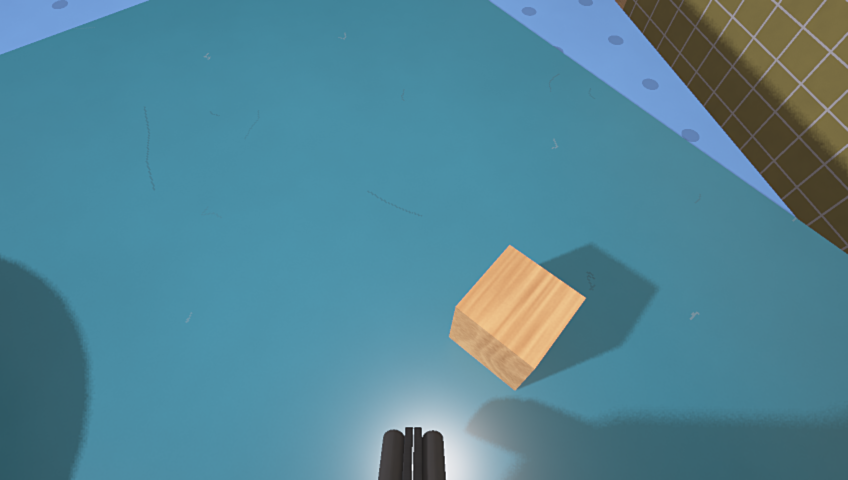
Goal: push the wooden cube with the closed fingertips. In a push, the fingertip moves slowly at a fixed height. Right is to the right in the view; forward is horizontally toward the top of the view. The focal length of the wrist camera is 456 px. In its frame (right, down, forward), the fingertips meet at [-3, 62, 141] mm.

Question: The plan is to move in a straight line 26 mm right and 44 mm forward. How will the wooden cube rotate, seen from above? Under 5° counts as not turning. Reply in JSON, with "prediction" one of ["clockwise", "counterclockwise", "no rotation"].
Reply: {"prediction": "clockwise"}

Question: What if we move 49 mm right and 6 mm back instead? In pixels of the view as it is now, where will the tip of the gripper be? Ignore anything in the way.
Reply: [575, 464]
